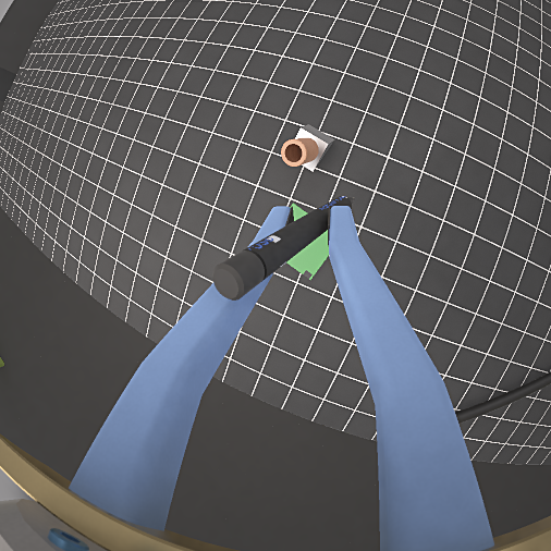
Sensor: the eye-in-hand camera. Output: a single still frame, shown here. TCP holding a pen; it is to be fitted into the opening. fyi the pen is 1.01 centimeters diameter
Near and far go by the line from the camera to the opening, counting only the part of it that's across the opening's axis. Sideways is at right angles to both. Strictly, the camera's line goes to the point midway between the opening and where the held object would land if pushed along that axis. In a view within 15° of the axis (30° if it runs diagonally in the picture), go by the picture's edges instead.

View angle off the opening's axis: 24°
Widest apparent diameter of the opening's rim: 19 px
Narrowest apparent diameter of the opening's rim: 17 px

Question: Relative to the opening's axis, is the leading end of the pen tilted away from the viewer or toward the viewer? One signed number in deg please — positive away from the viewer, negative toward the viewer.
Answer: -2

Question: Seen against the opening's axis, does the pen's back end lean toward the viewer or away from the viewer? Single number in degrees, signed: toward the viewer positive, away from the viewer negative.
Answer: -2
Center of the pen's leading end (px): (353, 198)

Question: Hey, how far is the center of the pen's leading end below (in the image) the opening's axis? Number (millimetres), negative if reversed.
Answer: +41
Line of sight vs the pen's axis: 19°
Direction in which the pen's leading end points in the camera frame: [0.38, -0.28, 0.88]
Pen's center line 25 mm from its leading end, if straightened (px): (343, 209)

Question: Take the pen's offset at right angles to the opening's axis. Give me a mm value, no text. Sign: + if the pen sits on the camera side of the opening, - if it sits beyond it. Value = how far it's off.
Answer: 23

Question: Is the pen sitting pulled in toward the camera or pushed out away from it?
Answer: Pulled in toward the camera, 23 mm.
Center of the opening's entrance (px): (293, 153)
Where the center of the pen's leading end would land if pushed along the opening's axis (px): (356, 195)
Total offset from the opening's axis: 47 mm
